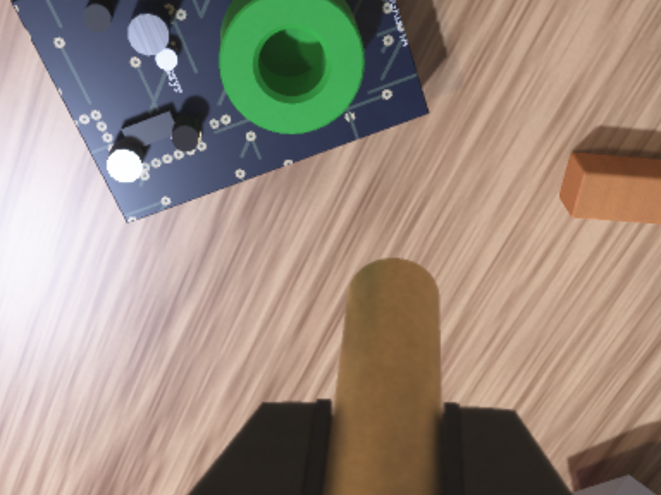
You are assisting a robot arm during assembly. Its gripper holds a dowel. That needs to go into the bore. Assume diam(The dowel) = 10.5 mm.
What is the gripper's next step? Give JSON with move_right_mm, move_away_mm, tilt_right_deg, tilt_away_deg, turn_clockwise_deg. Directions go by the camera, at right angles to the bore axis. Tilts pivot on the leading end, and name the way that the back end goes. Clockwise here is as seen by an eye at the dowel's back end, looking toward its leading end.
{"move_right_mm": -6.8, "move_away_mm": -7.7, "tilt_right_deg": 9, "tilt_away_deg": 1, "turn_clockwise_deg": 0}
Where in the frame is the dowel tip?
(393, 298)
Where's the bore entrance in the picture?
(292, 64)
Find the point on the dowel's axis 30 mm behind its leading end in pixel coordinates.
(384, 470)
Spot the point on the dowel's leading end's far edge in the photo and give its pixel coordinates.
(400, 336)
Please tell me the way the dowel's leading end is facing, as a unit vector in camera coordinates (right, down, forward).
[0.09, -0.59, 0.80]
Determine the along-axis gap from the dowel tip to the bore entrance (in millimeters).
64.0 mm
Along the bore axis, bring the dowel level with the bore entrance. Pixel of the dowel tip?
(342, 101)
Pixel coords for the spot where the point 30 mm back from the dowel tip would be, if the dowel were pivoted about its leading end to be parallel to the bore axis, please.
(437, 469)
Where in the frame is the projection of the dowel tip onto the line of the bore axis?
(321, 252)
